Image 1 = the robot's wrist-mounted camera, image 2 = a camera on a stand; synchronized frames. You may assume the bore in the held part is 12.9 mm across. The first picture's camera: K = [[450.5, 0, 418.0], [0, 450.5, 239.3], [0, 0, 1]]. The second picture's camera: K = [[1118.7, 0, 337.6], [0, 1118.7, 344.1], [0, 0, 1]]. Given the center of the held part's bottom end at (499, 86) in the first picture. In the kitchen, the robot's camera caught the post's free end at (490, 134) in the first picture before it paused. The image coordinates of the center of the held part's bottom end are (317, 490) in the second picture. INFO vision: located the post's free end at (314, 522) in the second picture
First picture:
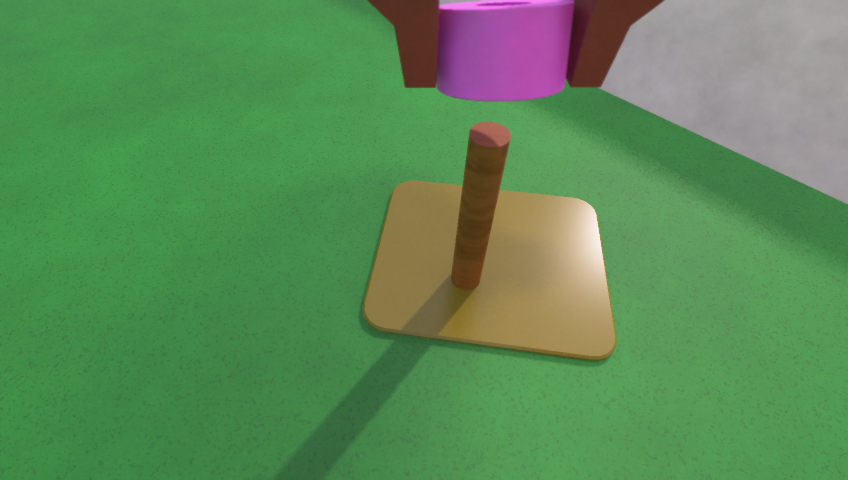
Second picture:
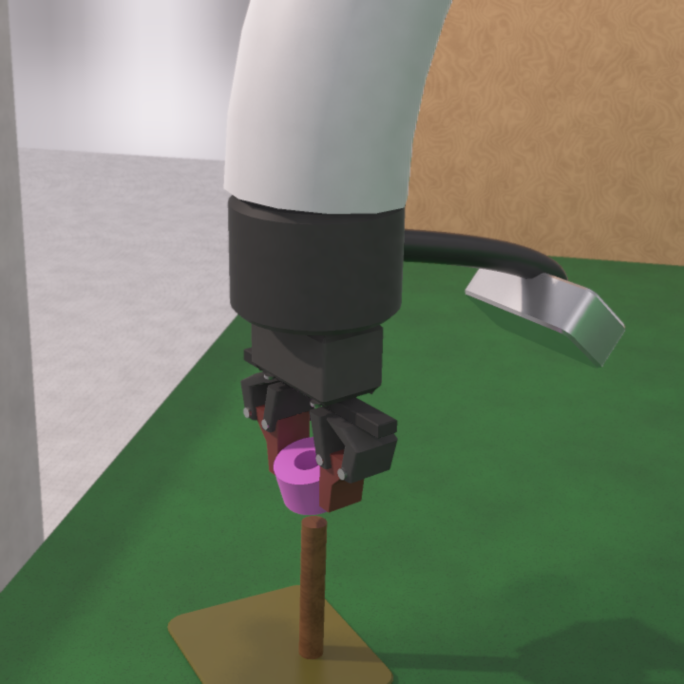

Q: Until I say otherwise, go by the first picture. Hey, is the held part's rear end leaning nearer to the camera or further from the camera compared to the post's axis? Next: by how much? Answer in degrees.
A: Further, 18°
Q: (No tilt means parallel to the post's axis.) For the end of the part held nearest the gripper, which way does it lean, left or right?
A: left
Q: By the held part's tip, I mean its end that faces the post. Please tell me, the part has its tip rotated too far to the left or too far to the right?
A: Too far to the right.
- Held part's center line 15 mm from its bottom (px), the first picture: (502, 19)
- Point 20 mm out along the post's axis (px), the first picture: (501, 65)
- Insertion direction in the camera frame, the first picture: [-0.02, 0.64, 0.77]
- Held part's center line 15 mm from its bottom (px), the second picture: (309, 465)
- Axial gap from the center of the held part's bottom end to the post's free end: 15.2 mm
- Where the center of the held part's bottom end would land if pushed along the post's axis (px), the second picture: (316, 521)
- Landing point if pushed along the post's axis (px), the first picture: (490, 136)
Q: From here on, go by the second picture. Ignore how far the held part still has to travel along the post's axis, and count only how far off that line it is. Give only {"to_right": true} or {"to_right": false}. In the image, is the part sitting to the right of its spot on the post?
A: {"to_right": true}
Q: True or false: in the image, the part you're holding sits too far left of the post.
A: False
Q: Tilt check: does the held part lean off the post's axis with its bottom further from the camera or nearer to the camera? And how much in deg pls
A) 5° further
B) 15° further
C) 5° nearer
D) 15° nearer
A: B
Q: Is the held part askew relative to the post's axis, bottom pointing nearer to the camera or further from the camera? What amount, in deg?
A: Further, 15°
